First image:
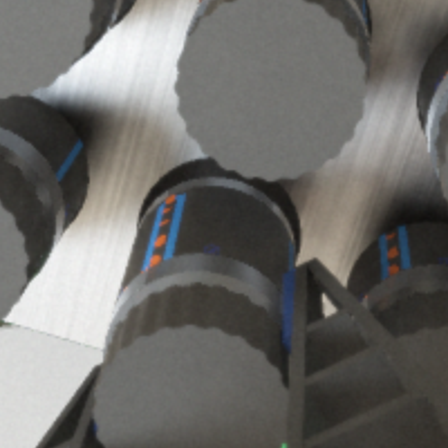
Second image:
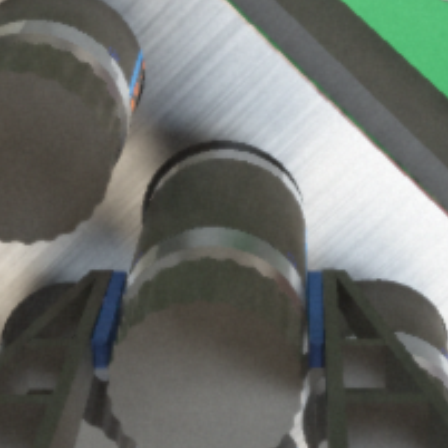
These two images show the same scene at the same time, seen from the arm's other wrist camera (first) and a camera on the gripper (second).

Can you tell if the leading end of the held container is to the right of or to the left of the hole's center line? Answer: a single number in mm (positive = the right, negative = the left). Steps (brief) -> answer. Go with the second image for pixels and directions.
Leading end at [227, 219], hole at [223, 216]
Gap along the axis ≈ 2.9 mm
Pushed straight in, it lands at [227, 212]
Its miss has a component of 4.1 px to the right
Scale that way ≈ 6.31 px/mm
Offset = 4.1 / 6.31 = 0.6 mm
Final answer: 0.6
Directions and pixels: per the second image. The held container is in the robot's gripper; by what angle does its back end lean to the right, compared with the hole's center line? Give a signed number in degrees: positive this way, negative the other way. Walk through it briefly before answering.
Leading end at [227, 219]
50 mm back along its center line: [206, 380]
If it were straight, that would be at [218, 391]
The difference has a component of 12.5 px to the left
At about 8.29 px/mm, that's 12.5 / 8.29 = 1.5 mm
Its back end leans asin(1.5 / 50) = 2° that way, so its leading end points to the right
Final answer: -2
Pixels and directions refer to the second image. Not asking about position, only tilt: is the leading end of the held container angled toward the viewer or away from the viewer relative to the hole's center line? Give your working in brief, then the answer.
If it were straight, the held container would be seen about 25° from end-on
It's seen about 23° from end-on
Its back end leans 25 - 23 = 2° toward the viewer, so its leading end points away from the viewer
Final answer: away
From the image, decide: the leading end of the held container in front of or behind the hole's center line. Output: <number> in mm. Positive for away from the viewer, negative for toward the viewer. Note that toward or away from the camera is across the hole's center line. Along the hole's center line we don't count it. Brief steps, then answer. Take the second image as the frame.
The second image: leading end at [227, 219], hole at [223, 216]
The first image: leading end at [215, 248], hole at [218, 235]
Let g be the gap along the axis, d the offset away from the second image's camera, and s the offset to the right in the second image
s ≈ 0.7 mm
In the second image it looks 0.5 mm out along the axis: 0.42 g + 0.91 d = 0.5
In the first image it looks 2.1 mm out along the axis: 0.37 g - 0.73 d + 0.58 s = 2.1
Solving: g = 3.0 mm, d = -0.8 mm
Final answer: -0.8
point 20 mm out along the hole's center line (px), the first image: [206, 285]
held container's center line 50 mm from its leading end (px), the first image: [193, 407]
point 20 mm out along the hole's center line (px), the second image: [219, 273]
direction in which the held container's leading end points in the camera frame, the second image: [0.00, -0.38, 0.92]
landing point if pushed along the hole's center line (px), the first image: [217, 241]
